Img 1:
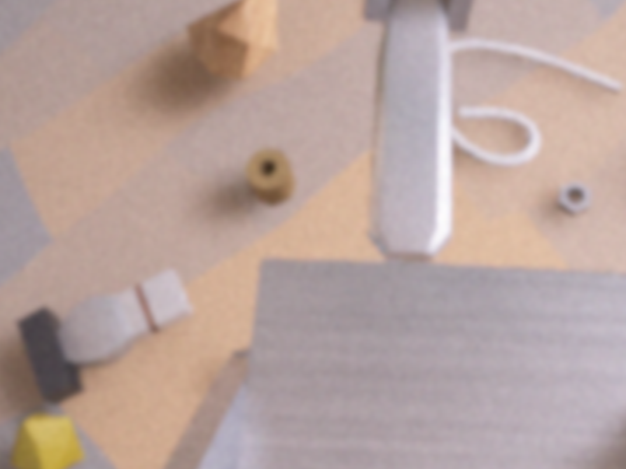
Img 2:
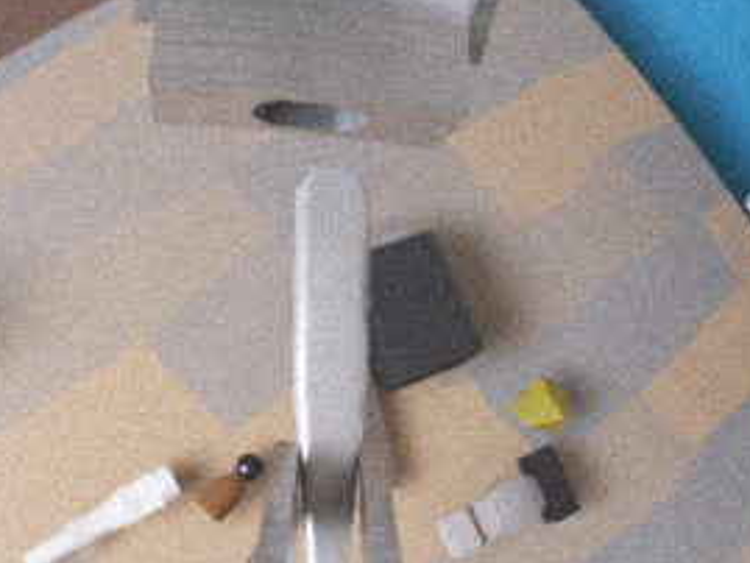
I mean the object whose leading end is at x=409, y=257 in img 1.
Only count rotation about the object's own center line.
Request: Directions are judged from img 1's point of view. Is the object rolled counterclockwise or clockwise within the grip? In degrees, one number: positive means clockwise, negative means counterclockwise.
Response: -10
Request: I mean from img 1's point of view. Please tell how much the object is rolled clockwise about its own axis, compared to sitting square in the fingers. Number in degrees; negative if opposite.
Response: -10
